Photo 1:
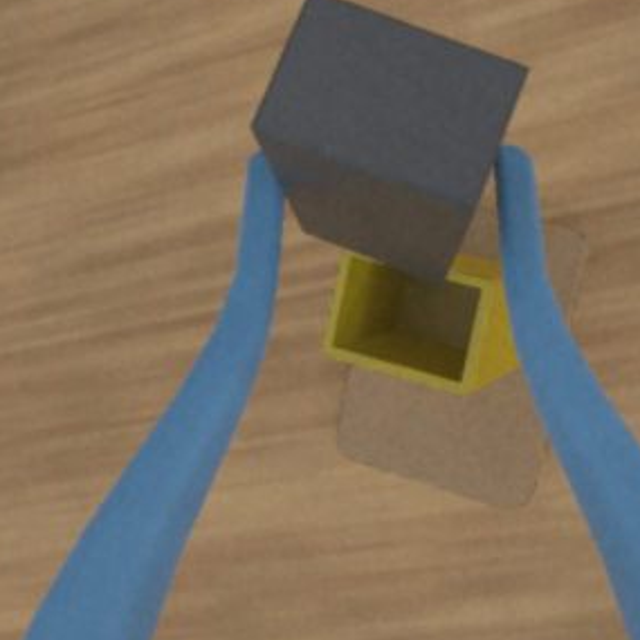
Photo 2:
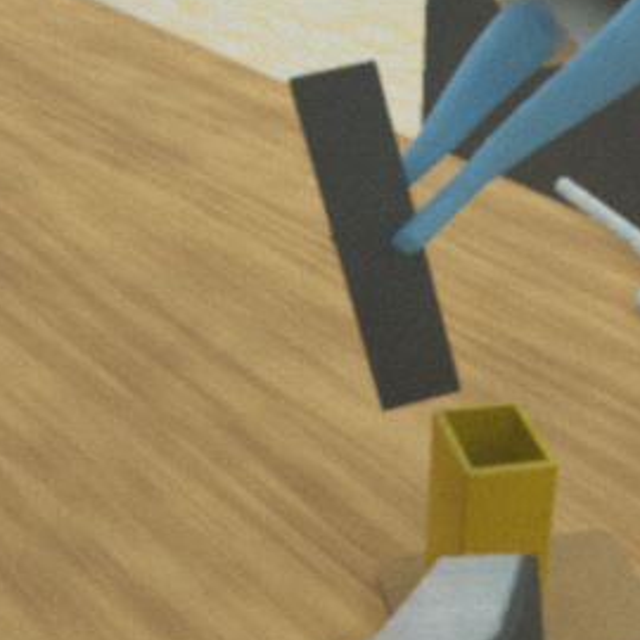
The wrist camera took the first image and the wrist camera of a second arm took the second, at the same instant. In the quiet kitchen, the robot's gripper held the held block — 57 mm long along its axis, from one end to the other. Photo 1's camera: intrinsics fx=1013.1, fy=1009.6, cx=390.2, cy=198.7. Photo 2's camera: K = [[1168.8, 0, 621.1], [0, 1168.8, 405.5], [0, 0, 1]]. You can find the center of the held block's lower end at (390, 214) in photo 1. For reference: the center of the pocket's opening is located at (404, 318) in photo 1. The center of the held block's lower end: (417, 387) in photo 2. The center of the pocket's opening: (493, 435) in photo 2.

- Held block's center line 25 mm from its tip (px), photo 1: (390, 175)
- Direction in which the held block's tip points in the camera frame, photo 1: [0.00, 0.20, 0.98]
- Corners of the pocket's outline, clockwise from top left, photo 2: (441, 411), (513, 404), (548, 460), (472, 468)
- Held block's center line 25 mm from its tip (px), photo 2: (381, 255)
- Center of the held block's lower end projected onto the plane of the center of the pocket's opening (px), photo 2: (414, 447)
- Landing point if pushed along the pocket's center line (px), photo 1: (417, 216)

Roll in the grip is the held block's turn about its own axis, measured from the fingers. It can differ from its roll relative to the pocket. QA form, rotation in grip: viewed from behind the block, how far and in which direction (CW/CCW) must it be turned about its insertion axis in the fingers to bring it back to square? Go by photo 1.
21° CCW

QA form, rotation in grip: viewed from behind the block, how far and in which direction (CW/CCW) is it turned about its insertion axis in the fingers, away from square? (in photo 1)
21° CW

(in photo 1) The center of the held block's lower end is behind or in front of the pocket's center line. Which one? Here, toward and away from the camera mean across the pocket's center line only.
In front

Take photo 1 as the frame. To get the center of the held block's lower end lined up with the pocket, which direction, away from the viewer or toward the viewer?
Away

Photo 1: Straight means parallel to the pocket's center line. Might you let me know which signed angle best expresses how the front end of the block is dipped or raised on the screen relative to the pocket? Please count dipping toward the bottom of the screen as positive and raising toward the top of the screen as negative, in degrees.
+8°

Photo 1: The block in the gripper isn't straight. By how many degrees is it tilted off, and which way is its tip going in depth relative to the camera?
19°, tip away from the camera

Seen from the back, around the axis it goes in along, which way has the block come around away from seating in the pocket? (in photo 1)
Clockwise

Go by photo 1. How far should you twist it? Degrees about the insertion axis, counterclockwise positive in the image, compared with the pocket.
+7

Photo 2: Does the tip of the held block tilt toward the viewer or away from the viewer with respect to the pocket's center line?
Toward
